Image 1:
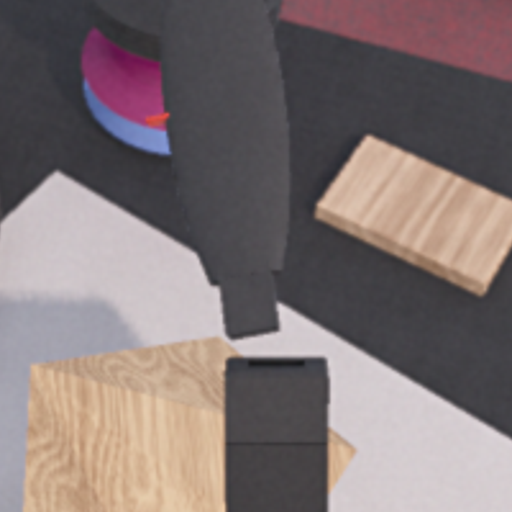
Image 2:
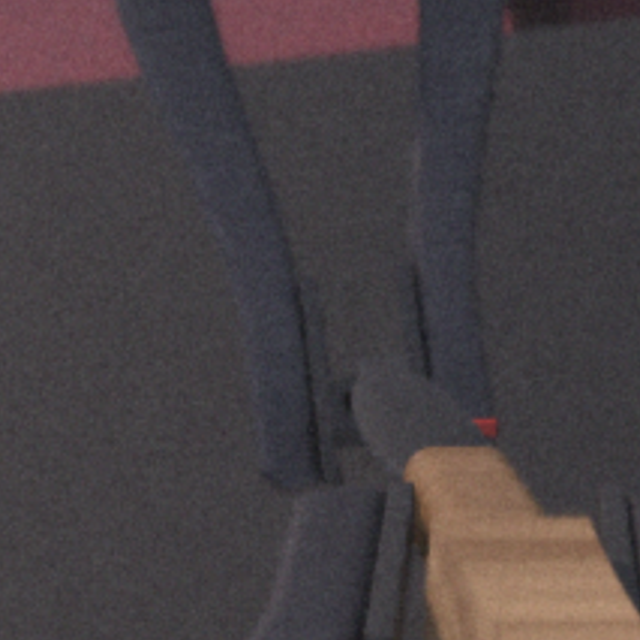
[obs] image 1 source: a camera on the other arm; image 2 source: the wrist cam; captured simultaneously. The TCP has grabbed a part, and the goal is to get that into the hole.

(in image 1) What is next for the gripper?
Swing the part's back end 7.0 degrees to the right and 32.4 degrees toward the viewer, pivoting on its leading end. Turn it 9.9 degrees anticlockwise, as seen from its back end. Shift the part 1.9 mm to the right and 2.2 mm away from the viewer. Then slide it straight in.
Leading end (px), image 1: (253, 334)
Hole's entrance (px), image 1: (276, 363)
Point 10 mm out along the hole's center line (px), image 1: (276, 242)
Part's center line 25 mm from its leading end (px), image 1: (217, 56)
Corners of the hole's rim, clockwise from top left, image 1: (248, 360), (304, 360), (305, 366), (248, 366)
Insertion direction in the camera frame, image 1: [0.00, 0.97, 0.22]
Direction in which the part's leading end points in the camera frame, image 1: [0.13, 0.94, -0.33]
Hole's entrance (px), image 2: (368, 399)
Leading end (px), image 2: (382, 365)
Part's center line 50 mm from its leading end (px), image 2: (493, 556)
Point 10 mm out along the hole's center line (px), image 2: (361, 371)
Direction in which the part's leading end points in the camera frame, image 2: [-0.21, -0.16, 0.96]
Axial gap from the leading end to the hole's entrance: 3.1 mm
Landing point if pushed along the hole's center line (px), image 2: (384, 374)
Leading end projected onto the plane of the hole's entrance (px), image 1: (253, 371)
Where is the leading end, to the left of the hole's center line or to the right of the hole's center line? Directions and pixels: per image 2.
Right
